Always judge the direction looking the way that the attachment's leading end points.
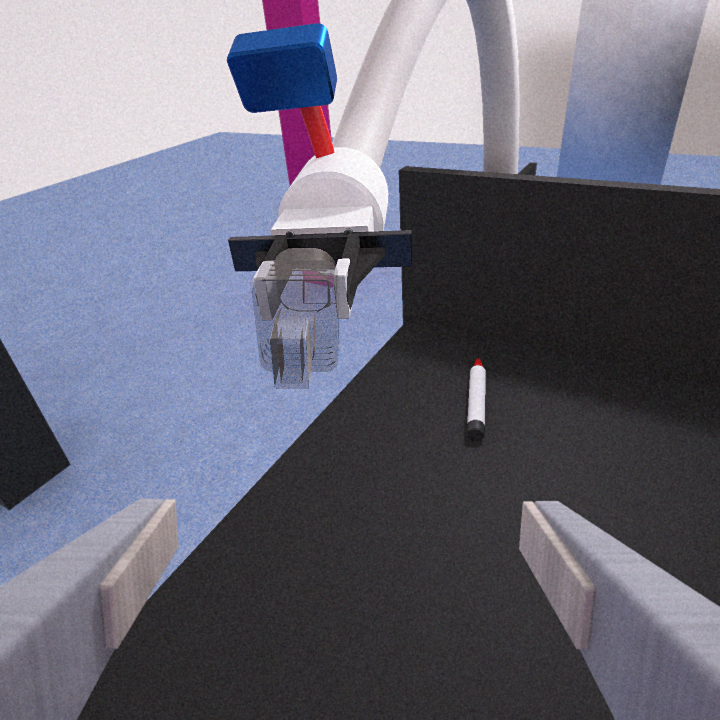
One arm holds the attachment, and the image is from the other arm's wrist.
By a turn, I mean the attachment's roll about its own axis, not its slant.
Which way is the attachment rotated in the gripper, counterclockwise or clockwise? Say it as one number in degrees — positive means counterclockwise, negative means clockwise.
5

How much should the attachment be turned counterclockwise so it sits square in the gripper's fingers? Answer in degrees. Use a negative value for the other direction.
-5
